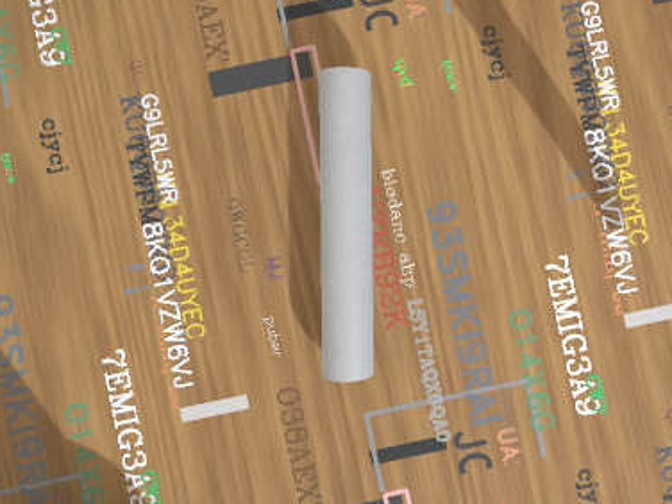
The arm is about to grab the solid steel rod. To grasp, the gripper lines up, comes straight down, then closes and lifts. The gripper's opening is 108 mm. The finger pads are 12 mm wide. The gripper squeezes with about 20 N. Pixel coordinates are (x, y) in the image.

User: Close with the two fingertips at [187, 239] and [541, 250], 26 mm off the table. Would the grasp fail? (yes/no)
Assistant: yes
